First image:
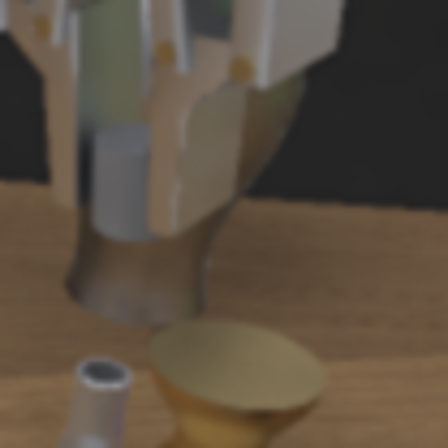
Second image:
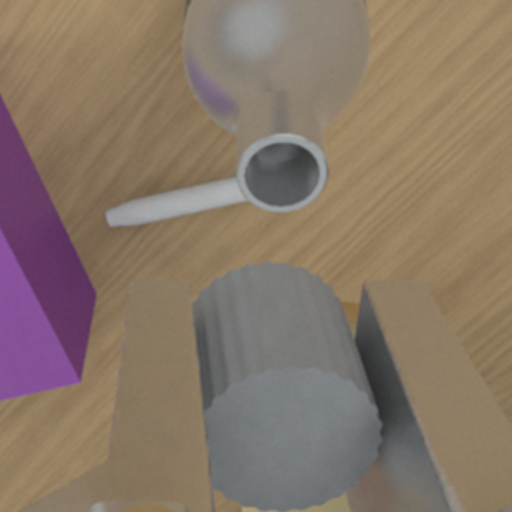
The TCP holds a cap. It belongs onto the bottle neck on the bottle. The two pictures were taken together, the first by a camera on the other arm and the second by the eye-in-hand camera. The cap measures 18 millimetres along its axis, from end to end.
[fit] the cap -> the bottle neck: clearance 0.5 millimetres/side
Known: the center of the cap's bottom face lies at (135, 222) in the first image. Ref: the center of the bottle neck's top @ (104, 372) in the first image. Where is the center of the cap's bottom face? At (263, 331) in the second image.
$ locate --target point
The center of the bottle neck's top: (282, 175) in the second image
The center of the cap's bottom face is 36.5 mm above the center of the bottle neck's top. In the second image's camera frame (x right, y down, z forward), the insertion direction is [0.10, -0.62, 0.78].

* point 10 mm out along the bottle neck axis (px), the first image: (111, 330)
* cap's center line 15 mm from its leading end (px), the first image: (136, 151)
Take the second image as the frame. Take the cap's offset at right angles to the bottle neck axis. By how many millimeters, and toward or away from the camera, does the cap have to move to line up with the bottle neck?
3.4 mm away from the camera.
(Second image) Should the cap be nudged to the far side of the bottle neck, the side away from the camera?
Yes
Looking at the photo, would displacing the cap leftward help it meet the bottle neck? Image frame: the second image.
No
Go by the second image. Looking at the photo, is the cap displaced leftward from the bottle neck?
Yes
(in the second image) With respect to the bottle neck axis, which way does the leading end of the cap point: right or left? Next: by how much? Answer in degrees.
left, 6°
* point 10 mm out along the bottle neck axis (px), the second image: (284, 216)
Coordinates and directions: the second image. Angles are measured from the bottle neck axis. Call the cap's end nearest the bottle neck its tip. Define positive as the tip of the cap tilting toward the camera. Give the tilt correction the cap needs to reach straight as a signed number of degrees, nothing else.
5
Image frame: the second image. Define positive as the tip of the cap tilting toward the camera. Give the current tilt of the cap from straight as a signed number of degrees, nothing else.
-5
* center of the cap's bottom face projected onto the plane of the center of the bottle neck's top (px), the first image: (108, 383)
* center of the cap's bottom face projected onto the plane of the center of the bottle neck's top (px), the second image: (259, 153)
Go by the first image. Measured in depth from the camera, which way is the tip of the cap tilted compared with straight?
Away from the camera
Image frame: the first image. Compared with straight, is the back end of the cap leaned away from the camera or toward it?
Toward the camera
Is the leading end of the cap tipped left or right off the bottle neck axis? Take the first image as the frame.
right
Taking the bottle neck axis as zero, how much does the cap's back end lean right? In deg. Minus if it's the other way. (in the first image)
-8
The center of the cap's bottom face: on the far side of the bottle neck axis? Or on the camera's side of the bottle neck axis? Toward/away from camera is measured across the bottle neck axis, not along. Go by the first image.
camera's side
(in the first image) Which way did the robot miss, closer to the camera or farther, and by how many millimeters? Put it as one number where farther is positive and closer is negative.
-4.2 mm
